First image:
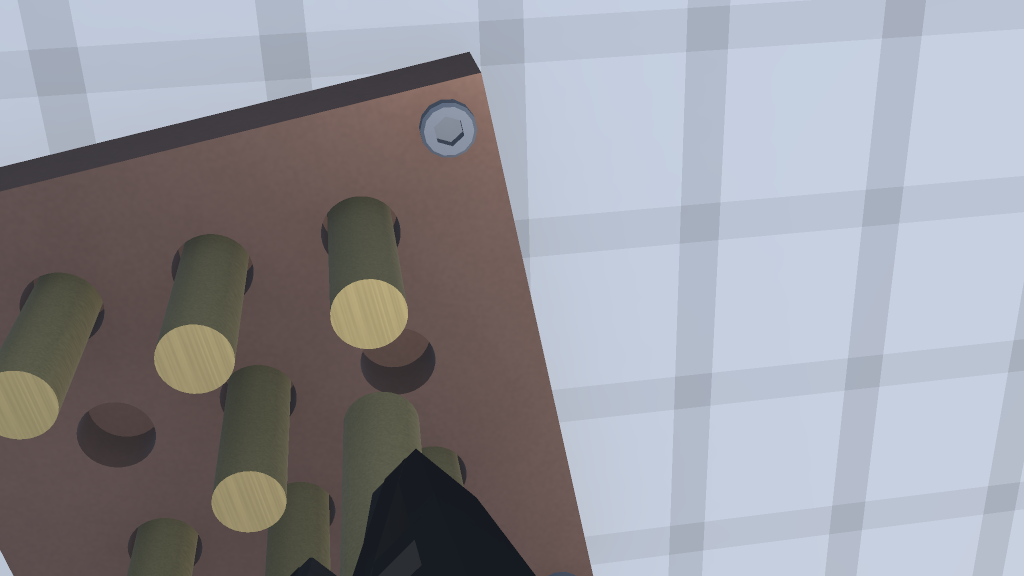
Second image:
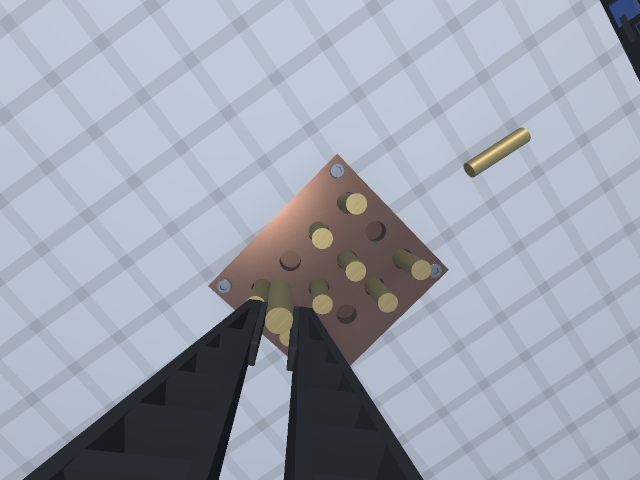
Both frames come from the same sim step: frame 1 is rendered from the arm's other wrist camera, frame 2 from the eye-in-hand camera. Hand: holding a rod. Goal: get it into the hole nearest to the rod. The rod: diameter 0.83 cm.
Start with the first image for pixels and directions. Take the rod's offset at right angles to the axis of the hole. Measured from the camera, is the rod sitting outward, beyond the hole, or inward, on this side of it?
Inward
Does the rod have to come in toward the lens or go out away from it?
out
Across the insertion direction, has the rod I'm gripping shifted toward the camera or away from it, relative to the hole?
It has shifted toward the camera.
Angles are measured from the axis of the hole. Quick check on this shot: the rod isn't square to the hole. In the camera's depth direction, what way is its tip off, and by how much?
Toward the camera, 2°
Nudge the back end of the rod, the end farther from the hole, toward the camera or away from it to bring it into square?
Toward the camera
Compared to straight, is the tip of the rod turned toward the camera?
Yes
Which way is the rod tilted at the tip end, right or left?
Right
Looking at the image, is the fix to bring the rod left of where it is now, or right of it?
The fix is to bring it right.
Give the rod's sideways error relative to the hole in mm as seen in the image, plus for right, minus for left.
-2.9 mm
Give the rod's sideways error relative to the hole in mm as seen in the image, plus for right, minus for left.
-2.9 mm
